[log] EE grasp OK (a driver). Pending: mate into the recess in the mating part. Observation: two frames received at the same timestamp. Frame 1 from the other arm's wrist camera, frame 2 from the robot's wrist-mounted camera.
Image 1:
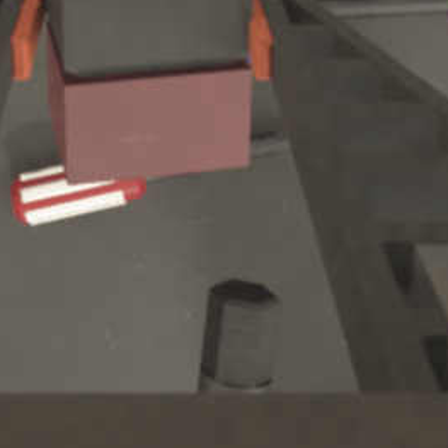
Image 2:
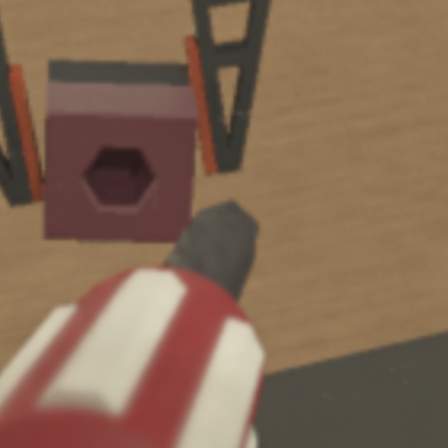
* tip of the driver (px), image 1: (245, 291)
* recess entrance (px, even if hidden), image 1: (142, 136)
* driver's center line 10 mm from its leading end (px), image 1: (236, 370)
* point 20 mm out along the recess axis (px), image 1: (142, 281)
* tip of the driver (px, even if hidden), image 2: (225, 233)
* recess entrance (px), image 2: (119, 179)
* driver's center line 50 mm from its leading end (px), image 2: (182, 319)
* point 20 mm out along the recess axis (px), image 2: (122, 239)
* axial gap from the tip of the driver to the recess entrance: 21.9 mm
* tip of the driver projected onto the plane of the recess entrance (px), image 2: (213, 168)
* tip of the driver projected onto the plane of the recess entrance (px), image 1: (249, 133)
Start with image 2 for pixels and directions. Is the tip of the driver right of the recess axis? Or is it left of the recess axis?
right
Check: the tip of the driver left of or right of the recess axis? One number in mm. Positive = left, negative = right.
-13.0
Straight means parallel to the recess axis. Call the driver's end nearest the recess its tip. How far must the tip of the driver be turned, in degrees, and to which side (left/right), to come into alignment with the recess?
8 degrees, left
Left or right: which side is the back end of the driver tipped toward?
Left
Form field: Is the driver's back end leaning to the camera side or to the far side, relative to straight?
The back end leans 15° to the camera side.
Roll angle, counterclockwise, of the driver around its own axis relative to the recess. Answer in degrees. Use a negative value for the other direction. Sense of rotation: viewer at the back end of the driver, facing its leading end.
22
